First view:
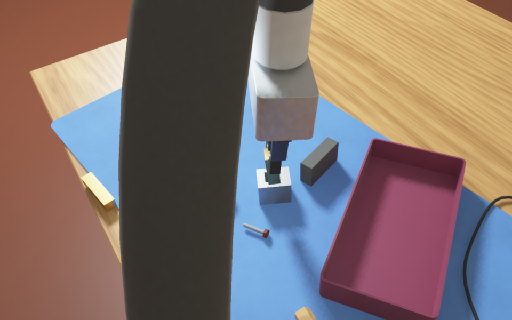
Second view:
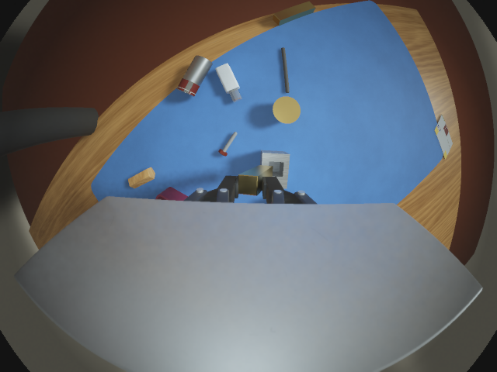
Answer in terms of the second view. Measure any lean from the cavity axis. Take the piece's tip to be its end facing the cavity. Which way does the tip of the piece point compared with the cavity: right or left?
Right

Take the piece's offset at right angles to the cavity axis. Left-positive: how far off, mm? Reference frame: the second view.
12.4 mm

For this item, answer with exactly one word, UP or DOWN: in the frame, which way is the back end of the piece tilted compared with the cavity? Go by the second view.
UP

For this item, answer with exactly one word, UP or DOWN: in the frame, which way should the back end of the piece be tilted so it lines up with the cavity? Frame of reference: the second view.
DOWN

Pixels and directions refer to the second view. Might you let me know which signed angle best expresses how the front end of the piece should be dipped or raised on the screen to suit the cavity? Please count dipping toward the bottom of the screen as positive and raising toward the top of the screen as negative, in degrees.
-3°
